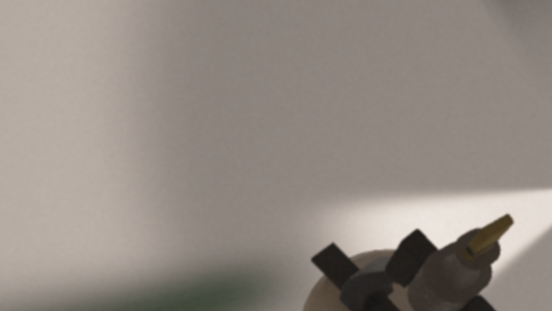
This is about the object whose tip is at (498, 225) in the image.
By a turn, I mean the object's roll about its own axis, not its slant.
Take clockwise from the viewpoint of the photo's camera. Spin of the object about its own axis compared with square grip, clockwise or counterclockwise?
clockwise

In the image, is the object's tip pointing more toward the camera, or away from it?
toward

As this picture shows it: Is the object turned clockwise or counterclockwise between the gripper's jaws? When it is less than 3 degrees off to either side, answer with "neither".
clockwise
